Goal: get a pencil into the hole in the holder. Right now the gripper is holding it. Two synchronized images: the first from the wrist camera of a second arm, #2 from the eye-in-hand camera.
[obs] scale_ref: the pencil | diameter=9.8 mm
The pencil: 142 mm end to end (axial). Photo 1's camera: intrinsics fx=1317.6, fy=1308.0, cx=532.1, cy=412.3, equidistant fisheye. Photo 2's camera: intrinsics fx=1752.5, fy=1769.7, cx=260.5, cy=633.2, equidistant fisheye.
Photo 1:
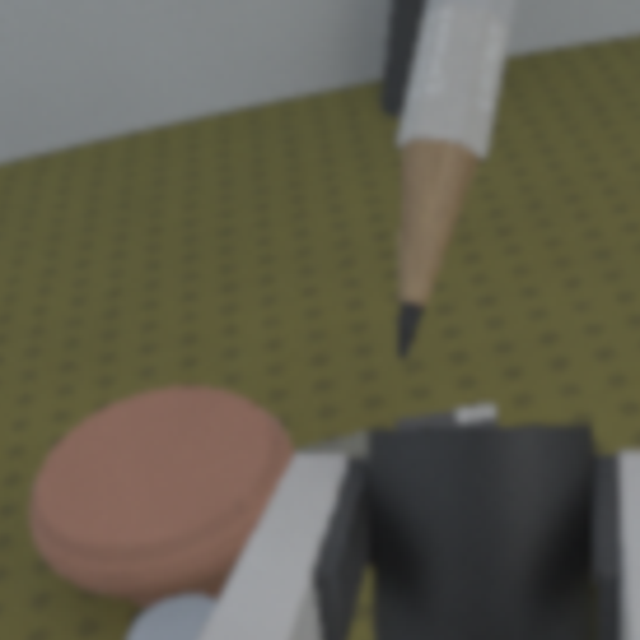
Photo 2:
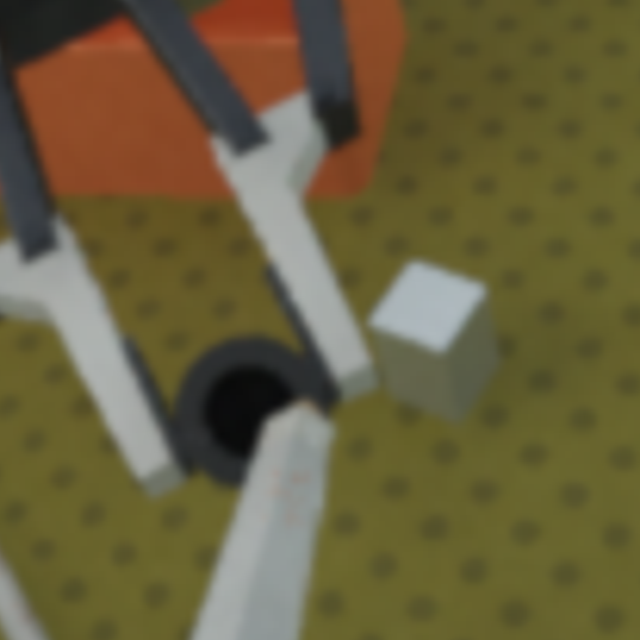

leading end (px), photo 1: x=402, y=358
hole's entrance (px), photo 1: x=480, y=426
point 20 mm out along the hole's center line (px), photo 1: x=475, y=236
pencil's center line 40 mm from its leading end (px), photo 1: x=466, y=21
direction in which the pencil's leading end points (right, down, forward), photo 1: [-0.16, 0.98, -0.15]
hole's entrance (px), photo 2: x=251, y=412
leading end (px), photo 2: x=309, y=403
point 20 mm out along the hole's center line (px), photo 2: x=251, y=412
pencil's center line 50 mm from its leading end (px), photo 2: x=285, y=492
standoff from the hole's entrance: 8 mm
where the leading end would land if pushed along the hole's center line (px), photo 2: x=307, y=403
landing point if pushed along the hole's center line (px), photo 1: x=403, y=428
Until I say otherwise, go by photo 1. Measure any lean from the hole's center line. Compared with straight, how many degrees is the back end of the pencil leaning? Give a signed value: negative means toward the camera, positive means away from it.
+8°
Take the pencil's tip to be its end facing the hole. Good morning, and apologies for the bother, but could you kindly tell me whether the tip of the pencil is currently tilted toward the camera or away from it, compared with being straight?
Toward
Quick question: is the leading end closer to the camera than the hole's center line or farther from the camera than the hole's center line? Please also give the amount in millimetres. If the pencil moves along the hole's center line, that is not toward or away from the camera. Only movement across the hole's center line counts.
farther, 3 mm
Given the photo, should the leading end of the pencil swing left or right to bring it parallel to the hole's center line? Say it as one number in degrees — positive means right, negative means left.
11
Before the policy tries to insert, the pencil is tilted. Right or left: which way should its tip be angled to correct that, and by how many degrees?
Right, 11 degrees
